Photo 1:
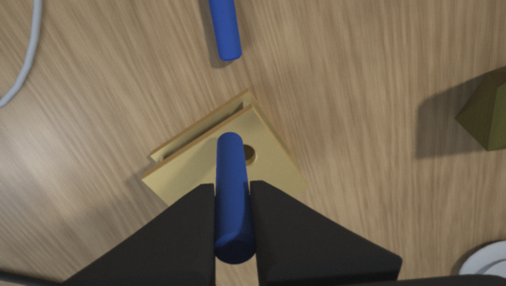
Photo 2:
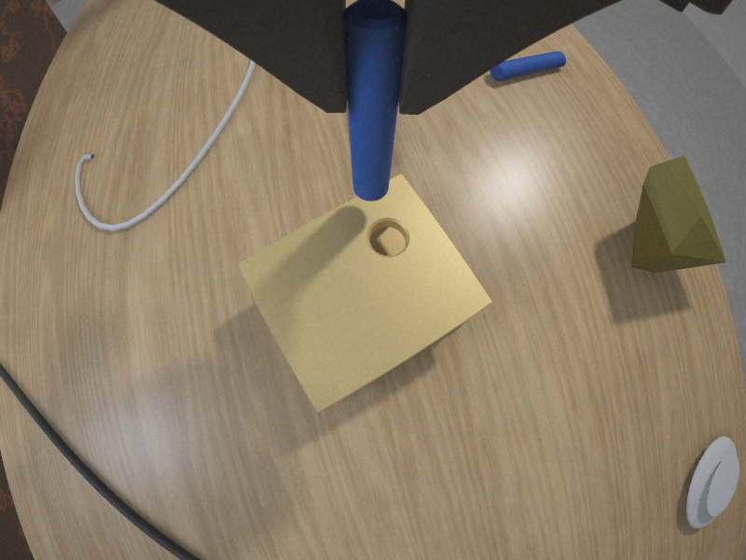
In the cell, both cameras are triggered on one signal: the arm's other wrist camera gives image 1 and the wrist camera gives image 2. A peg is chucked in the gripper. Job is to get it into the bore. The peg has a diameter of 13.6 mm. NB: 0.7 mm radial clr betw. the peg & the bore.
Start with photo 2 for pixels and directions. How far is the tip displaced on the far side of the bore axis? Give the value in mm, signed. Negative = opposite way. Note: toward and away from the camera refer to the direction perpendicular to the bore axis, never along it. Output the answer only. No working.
15.2
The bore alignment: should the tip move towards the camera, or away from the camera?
Towards
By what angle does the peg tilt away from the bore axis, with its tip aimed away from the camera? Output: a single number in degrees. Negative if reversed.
-1
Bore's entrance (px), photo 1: [243, 156]
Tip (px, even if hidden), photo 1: [229, 142]
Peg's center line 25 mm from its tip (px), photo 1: [231, 167]
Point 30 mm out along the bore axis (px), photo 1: [246, 186]
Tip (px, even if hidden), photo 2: [370, 187]
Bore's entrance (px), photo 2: [388, 237]
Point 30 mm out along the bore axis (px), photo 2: [394, 201]
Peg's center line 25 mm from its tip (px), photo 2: [371, 148]
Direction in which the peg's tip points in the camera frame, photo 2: [-0.01, 0.28, 0.96]
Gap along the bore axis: 11.2 mm
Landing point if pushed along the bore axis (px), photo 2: [370, 201]
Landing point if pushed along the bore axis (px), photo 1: [229, 133]
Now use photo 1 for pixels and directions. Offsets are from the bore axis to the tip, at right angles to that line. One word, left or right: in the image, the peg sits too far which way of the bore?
left
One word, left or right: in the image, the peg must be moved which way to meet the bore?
right
